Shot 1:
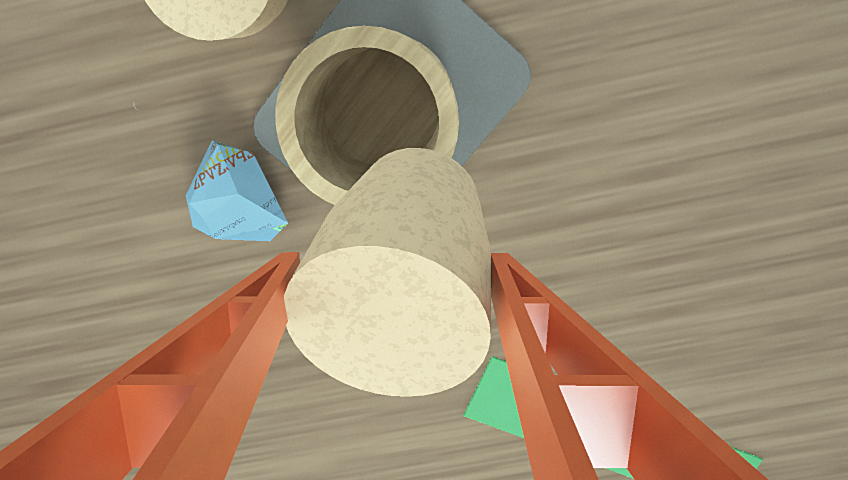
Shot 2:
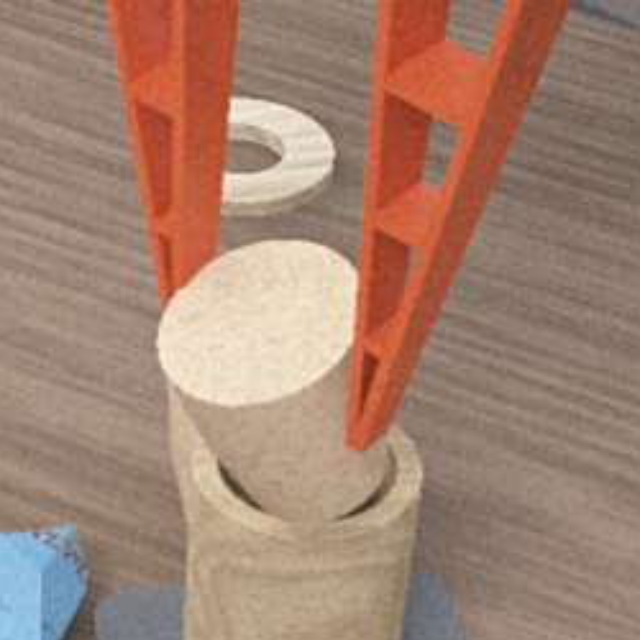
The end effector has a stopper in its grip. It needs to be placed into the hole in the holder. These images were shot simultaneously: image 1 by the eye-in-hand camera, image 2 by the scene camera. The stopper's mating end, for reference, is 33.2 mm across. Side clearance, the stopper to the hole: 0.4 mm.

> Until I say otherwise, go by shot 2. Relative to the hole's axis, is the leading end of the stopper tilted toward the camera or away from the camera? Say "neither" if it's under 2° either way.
away

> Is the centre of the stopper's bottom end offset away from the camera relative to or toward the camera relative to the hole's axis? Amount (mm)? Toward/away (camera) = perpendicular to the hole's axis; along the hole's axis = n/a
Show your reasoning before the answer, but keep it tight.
Leading end at (318, 466), hole at (307, 463)
Gap along the axis ≈ 15.1 mm
Pushed straight in, it lands at (312, 531)
Its miss has a component of 67.7 px toward the camera
Scale that way ≈ 3.48 px/mm
Offset = 67.7 / 3.48 = 19.5 mm
Answer: toward, 19.5 mm

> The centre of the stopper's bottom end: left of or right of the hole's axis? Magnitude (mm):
right, 2.0 mm

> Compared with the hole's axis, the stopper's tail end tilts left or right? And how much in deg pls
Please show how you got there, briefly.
Leading end at (318, 466)
30 mm back along its center line: (274, 356)
If it were straight, that would be at (331, 326)
The difference has a component of 54.3 px left
At about 5.98 px/mm, that's 54.3 / 5.98 = 9.1 mm
Its tail end leans asin(9.1 / 30) = 18° that way, so its leading end points right
Answer: left, 18°
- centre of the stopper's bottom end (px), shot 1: (419, 199)
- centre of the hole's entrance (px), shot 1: (366, 123)
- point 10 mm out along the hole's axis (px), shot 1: (361, 128)
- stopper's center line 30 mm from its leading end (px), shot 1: (394, 293)
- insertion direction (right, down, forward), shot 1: [0.03, -0.29, 0.96]
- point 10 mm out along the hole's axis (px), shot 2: (311, 420)
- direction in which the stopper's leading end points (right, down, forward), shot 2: [0.30, 0.52, 0.80]
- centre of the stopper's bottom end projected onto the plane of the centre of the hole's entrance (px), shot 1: (422, 185)

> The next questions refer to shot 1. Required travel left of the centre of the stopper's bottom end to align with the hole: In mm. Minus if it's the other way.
12.9

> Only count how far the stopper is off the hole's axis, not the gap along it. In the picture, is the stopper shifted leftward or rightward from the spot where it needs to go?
It's shifted rightward.

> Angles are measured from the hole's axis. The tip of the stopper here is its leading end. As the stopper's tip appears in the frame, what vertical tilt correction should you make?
Tip tilted down

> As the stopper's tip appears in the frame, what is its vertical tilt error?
Tip tilted up
